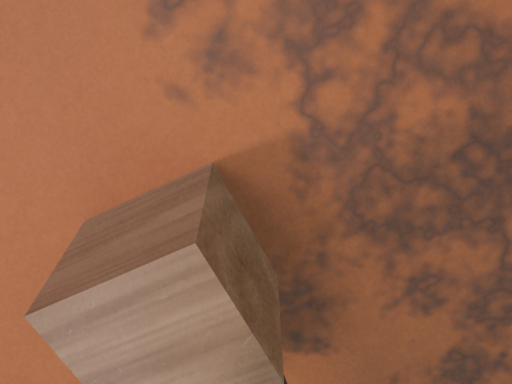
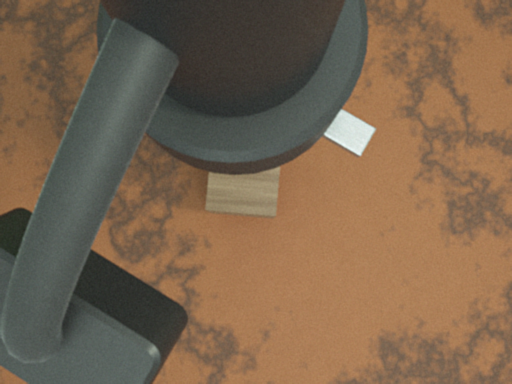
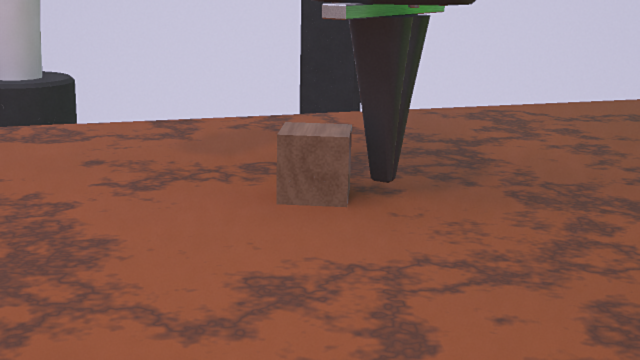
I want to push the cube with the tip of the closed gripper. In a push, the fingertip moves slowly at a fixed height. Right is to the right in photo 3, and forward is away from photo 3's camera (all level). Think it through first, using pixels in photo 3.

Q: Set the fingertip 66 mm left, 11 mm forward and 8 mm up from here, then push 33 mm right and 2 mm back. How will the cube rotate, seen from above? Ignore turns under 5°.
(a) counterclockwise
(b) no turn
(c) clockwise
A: Center of mass: [315, 163]
Path: [247, 157] to [314, 159]
Looking along the push, its line passes 10 mm left of the center of mass.
Pushing on the left turns it clockwise.
Answer: c
